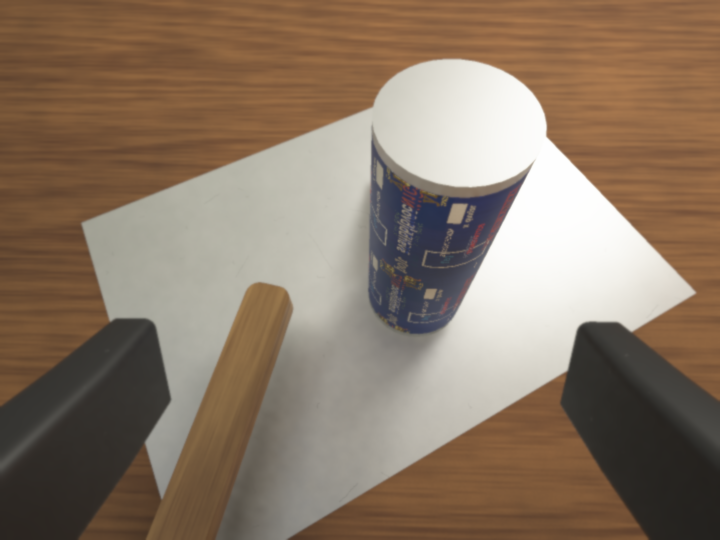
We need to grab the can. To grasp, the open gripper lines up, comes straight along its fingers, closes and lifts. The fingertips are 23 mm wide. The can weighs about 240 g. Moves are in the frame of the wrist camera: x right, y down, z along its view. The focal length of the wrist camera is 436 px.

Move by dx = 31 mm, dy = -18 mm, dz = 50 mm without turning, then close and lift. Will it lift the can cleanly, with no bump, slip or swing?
No

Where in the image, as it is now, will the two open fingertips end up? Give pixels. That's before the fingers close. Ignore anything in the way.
(323, 277) and (588, 278)
